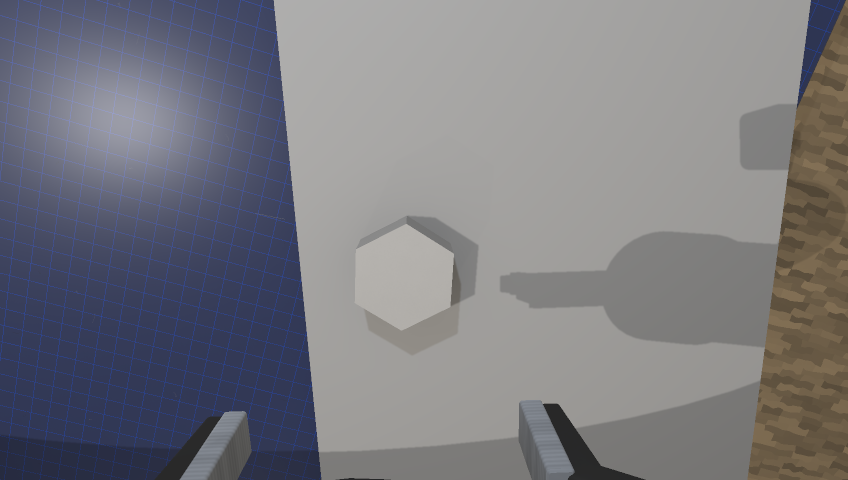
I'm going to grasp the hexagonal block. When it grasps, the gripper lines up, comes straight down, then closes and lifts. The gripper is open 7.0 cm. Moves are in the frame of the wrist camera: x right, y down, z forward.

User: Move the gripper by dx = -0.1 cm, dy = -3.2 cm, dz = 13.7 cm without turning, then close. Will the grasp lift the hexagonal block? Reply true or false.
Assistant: true

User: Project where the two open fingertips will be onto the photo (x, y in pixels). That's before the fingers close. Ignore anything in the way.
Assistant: [339, 272] and [467, 267]

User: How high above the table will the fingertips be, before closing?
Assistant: 1.2 cm
